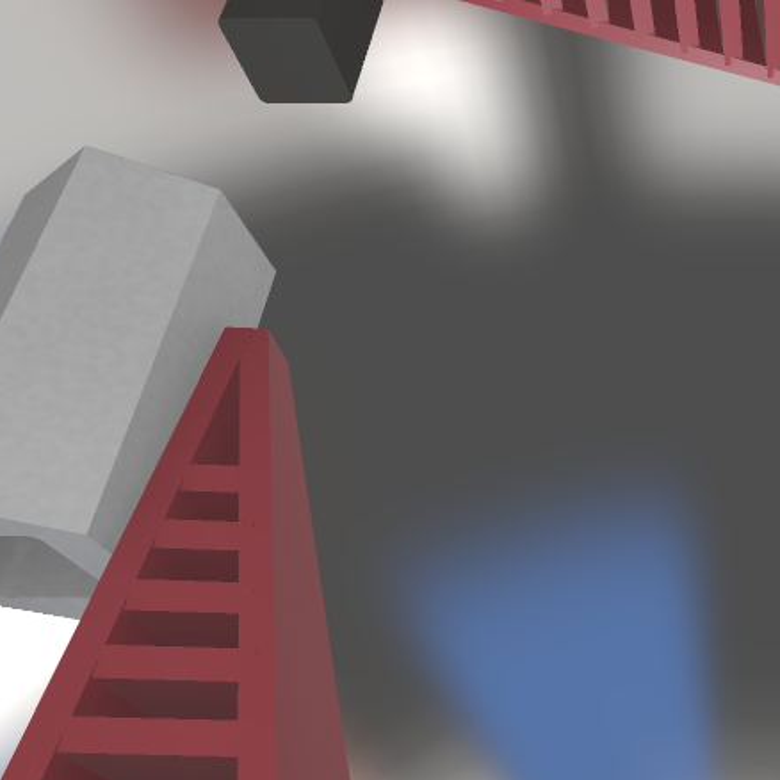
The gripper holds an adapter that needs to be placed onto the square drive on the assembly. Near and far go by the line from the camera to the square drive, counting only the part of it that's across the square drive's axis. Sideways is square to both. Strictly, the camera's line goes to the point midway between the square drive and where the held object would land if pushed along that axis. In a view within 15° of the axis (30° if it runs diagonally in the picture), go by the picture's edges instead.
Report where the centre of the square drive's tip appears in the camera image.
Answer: (287, 62)

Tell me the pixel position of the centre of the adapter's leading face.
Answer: (156, 232)

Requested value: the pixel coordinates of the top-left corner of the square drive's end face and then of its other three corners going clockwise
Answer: (214, 18), (315, 17), (354, 102), (261, 103)

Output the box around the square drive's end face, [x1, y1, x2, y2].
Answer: [214, 17, 354, 103]

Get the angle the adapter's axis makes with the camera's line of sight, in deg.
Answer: 52.8 degrees

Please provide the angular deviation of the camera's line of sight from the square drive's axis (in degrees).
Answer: 43.4 degrees

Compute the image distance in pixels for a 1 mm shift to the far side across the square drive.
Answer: 7.5

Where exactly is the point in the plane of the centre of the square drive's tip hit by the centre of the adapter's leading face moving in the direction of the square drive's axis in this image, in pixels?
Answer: (220, 79)

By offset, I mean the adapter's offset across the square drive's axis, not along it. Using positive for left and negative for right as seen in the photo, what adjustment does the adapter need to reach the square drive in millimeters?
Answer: -4.6 mm

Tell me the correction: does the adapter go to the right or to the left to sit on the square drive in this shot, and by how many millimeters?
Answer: To the right, 4.6 millimeters

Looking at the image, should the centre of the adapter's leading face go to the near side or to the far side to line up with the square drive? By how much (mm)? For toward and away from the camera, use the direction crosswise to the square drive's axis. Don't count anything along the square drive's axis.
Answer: near side, 6.3 mm

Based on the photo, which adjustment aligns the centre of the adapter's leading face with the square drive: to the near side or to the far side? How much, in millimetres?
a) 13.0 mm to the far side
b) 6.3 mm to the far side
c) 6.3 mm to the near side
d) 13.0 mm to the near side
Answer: c
